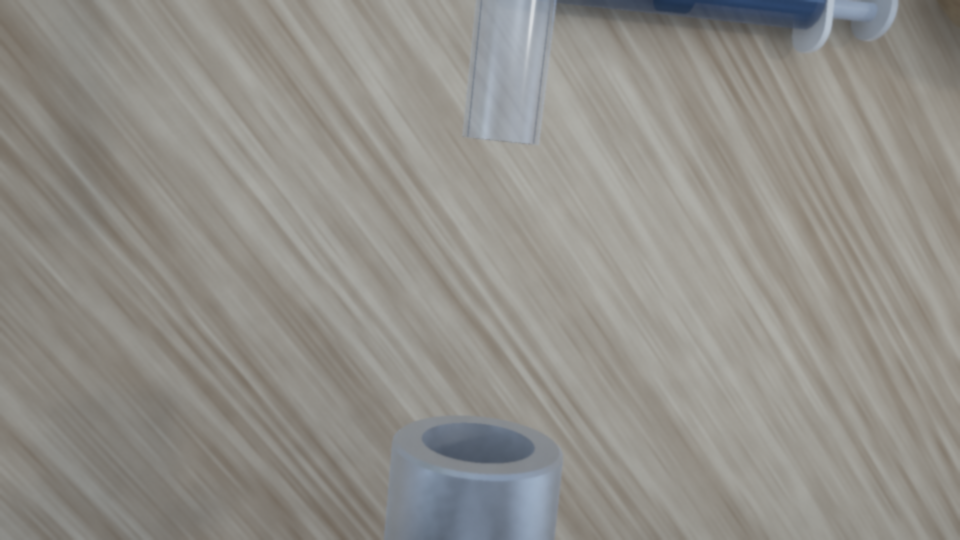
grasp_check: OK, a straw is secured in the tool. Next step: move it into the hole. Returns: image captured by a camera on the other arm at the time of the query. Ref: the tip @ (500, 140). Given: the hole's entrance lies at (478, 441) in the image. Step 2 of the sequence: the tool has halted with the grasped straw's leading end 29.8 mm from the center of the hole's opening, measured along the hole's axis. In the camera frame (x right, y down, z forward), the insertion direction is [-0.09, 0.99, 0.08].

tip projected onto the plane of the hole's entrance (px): (470, 461)
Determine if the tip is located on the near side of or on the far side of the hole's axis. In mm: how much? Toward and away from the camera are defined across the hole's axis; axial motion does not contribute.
6 mm to the near side
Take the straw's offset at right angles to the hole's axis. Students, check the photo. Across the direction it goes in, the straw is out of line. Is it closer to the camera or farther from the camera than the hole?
Closer
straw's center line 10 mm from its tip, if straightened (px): (511, 27)
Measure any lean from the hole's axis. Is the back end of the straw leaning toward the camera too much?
Yes
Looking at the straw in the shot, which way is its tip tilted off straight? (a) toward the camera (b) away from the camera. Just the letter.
b
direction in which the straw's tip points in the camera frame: [-0.11, 0.98, 0.18]
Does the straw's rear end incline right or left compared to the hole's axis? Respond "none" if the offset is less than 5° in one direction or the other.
none
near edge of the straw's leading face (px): (500, 140)
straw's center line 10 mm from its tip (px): (513, 24)
